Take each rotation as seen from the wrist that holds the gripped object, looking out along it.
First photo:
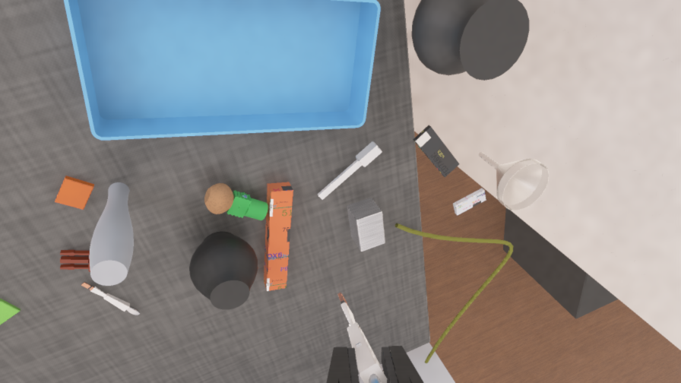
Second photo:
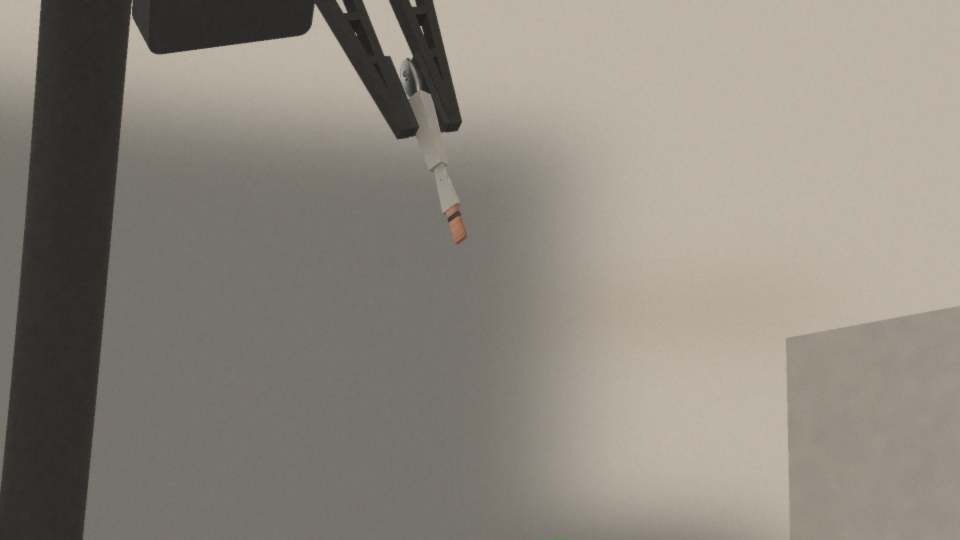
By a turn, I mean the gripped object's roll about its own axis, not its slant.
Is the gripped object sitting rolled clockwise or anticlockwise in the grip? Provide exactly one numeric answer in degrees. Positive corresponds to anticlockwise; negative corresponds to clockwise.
30
